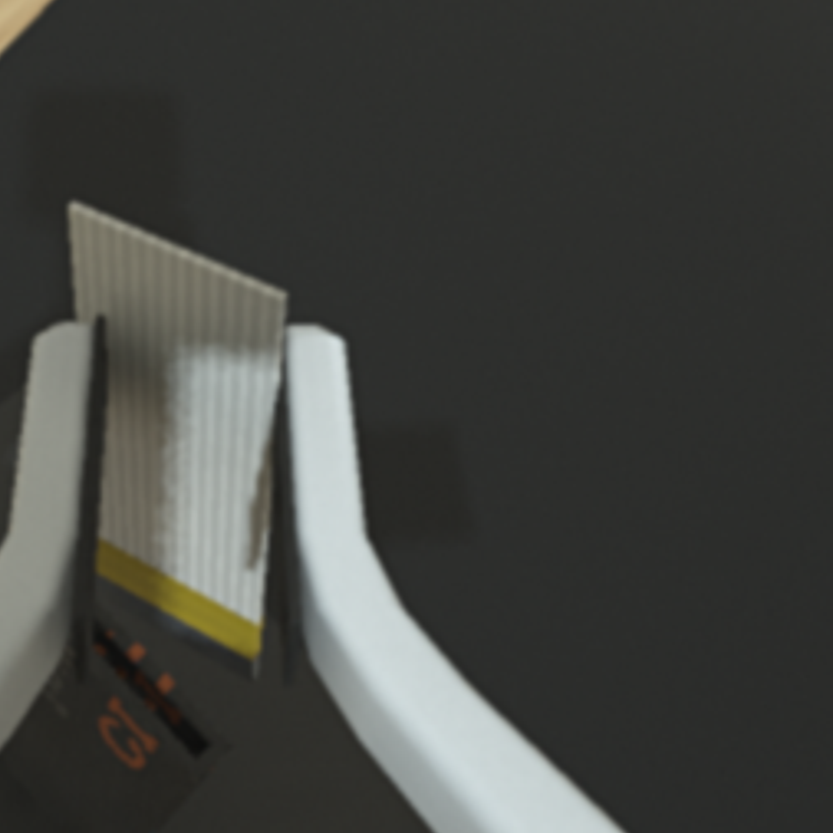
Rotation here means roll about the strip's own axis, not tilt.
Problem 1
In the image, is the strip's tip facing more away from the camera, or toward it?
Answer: away
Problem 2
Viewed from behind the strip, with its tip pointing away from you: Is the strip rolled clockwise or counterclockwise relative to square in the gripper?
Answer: clockwise
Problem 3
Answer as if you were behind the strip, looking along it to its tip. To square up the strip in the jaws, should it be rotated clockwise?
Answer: no
